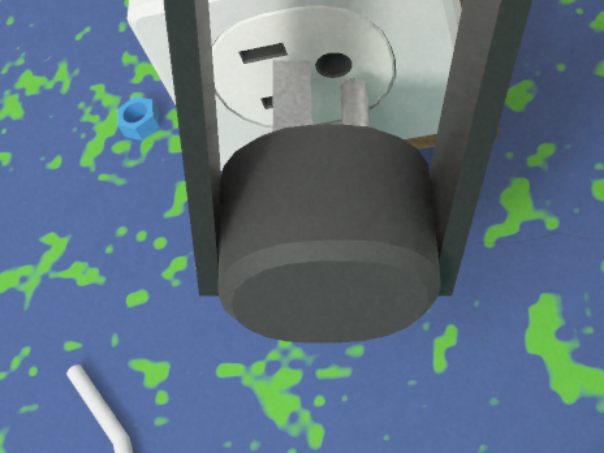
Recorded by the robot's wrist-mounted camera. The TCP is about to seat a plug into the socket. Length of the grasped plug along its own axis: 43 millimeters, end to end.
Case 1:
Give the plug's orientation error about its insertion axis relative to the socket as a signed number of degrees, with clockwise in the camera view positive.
17°

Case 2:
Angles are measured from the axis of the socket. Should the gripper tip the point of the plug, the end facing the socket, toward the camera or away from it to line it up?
Away from it

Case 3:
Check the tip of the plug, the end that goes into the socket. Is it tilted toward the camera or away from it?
Toward the camera

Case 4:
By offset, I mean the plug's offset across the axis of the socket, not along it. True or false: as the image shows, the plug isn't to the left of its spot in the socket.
True

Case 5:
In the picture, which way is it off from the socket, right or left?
right

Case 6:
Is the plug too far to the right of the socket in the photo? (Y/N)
Y
